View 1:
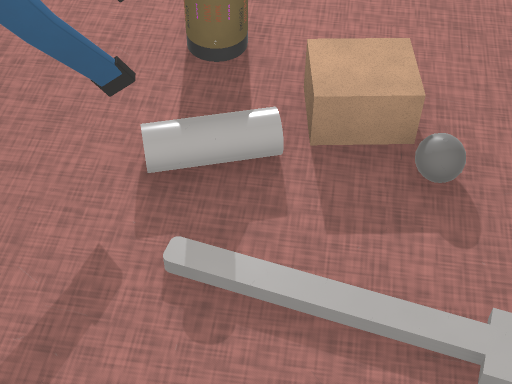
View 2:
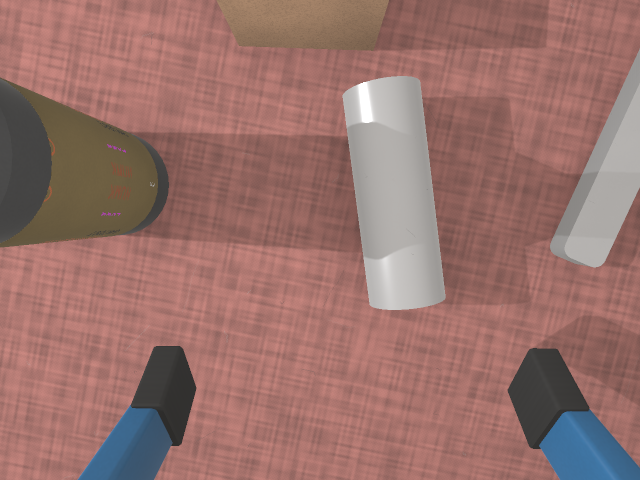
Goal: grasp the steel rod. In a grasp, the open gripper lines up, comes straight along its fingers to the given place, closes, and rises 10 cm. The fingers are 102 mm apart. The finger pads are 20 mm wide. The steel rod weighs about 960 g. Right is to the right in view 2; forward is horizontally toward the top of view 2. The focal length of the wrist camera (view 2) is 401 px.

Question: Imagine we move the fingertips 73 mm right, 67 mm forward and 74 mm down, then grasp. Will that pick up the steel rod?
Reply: No.
